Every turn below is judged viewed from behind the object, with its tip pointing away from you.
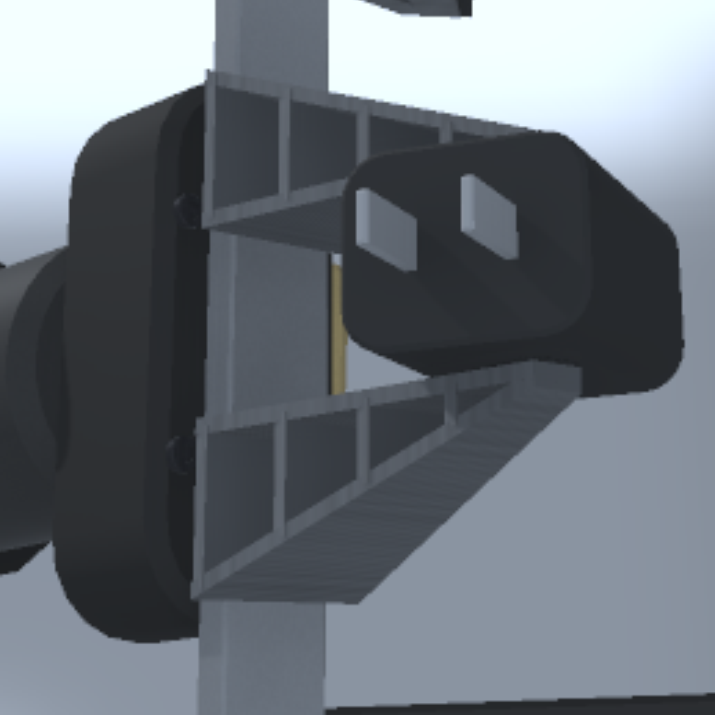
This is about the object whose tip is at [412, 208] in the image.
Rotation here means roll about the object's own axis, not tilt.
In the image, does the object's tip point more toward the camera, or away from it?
toward
